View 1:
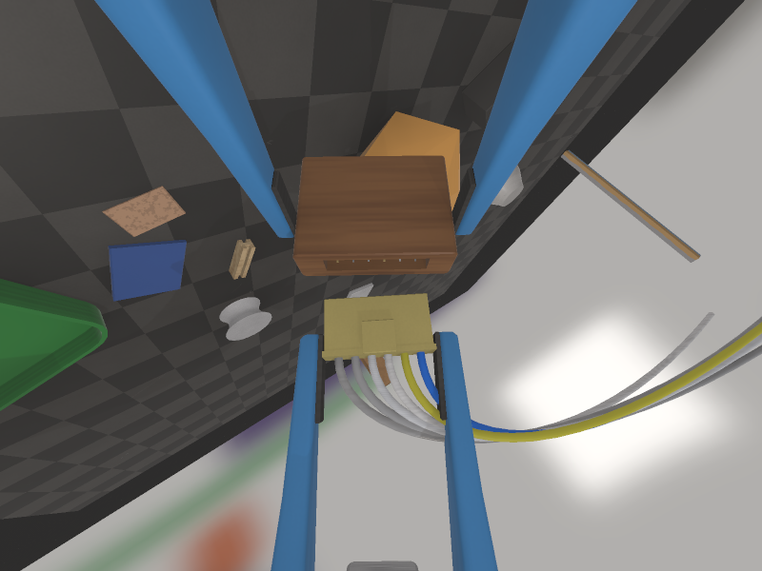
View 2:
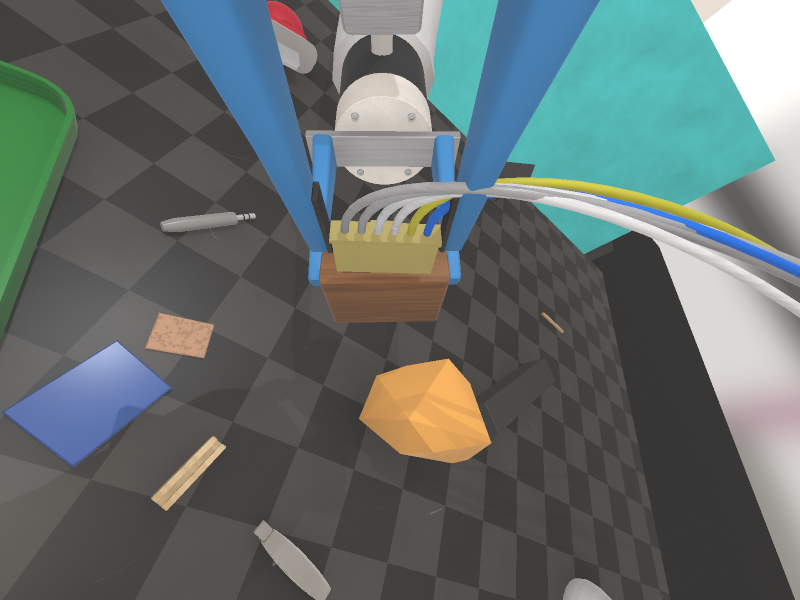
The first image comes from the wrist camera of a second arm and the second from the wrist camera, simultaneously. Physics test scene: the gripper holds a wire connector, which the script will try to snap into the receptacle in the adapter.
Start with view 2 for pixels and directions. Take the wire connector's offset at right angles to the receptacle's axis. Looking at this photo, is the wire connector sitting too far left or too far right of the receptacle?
It's sitting too far left.
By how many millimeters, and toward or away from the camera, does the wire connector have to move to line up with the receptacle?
7.5 mm away from the camera.
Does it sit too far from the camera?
No.
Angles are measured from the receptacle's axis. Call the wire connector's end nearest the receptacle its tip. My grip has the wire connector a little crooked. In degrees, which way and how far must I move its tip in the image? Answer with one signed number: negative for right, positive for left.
-3°
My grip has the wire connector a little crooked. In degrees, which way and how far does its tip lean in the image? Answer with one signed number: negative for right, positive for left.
3°
